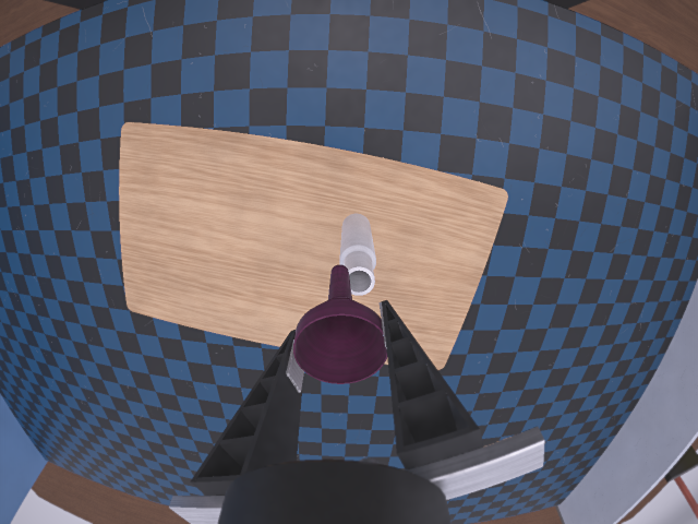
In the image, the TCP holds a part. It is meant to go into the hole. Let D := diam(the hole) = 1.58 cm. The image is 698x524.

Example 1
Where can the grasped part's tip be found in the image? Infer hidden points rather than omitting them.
(339, 272)
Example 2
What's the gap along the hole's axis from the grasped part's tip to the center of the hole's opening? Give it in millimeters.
2.8 mm
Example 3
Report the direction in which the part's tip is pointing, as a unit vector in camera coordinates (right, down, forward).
[-0.03, -0.46, 0.89]
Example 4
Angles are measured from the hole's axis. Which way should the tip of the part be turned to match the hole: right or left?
Right
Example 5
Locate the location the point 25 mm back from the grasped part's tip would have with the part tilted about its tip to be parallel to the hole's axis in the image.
(338, 291)
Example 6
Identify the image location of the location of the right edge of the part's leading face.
(348, 272)
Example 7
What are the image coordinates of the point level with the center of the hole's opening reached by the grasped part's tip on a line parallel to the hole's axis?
(339, 270)
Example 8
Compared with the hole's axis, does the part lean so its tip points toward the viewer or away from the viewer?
toward
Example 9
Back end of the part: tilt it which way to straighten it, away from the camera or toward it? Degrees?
Toward the camera, 4°
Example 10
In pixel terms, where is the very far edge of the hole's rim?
(358, 292)
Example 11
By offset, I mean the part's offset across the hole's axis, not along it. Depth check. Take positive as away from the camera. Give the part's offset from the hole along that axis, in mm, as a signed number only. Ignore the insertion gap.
-7.8
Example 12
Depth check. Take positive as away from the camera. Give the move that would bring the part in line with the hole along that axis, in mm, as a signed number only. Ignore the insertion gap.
+7.8
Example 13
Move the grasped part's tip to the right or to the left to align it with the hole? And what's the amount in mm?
right, 12.2 mm
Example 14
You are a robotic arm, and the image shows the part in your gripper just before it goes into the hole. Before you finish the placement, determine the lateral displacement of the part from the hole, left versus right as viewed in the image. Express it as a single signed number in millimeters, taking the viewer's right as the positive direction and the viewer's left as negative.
-12.2 mm
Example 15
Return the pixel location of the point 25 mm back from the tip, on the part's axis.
(340, 294)
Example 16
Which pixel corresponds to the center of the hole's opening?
(358, 281)
